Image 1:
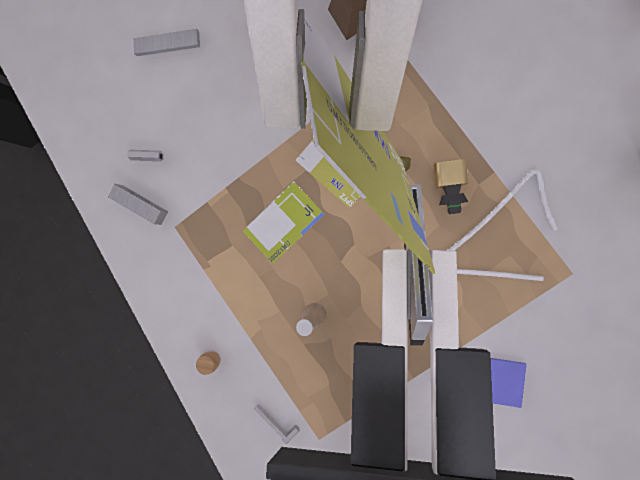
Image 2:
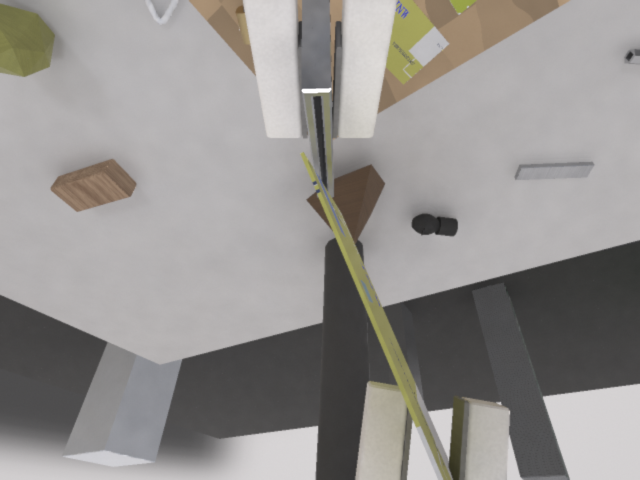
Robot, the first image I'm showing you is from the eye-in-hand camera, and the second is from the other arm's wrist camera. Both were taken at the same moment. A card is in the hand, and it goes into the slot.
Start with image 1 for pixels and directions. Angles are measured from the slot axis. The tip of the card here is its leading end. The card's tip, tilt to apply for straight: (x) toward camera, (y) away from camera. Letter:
x
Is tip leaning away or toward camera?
away
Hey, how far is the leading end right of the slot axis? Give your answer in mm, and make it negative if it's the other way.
-2.9
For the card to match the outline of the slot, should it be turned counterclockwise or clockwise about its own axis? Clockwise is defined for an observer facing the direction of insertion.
clockwise
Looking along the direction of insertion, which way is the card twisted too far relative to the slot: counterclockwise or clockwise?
counterclockwise
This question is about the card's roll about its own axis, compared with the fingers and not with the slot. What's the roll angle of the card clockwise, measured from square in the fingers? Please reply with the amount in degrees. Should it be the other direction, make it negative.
-11
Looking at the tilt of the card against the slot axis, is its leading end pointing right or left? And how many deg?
20° right
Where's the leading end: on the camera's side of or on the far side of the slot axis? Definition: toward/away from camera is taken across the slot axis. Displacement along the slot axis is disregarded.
far side
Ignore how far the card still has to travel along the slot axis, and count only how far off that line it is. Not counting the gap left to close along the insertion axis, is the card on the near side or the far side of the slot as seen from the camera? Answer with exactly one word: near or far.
far
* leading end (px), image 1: (416, 212)
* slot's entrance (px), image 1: (419, 247)
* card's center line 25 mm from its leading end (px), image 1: (394, 183)
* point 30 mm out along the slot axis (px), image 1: (425, 209)
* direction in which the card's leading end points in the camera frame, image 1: [0.50, 0.36, 0.79]
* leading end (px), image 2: (325, 189)
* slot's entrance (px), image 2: (322, 159)
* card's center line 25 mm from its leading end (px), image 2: (357, 265)
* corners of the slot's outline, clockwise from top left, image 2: (313, 99), (321, 99), (327, 194), (323, 195)
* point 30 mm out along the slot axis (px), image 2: (323, 269)
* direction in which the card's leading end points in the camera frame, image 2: [-0.36, -0.89, 0.27]
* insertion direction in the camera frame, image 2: [-0.01, -0.97, 0.25]
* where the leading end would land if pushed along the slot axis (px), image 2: (325, 179)
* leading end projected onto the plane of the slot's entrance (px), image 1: (416, 216)
